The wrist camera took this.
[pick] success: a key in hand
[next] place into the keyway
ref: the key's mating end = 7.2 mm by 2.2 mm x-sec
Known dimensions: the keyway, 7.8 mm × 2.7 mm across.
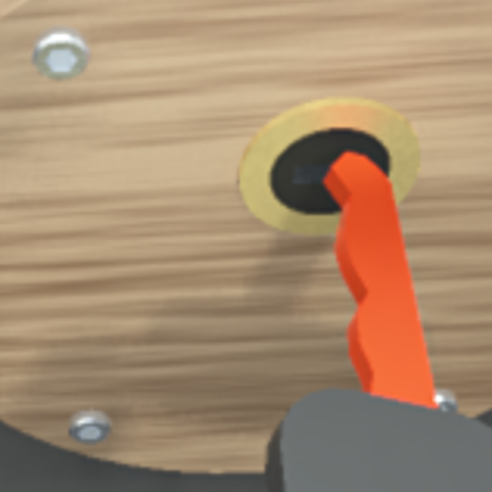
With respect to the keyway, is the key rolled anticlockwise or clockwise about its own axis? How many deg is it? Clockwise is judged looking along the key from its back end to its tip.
21° clockwise
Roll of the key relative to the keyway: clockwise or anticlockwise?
clockwise
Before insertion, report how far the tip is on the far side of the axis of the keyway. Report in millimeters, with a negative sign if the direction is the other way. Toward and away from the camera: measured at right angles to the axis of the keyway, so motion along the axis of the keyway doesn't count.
-3.2
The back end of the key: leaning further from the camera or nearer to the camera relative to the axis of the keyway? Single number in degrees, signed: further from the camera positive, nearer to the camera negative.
-2
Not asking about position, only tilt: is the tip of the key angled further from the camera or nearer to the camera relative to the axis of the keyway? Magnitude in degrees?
2° further
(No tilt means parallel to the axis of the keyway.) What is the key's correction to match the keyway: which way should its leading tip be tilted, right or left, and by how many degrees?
Left, 2 degrees
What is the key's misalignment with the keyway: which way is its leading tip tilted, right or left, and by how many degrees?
Right, 2 degrees
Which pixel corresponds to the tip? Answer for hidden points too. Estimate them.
[351, 162]
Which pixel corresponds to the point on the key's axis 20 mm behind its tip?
[376, 301]
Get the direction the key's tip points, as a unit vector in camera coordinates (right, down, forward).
[0.03, -0.75, 0.66]
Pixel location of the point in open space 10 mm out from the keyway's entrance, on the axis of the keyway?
[344, 239]
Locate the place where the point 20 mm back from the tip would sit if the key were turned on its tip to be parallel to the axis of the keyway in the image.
[386, 305]
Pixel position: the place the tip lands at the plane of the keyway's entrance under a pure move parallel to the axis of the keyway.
[348, 146]
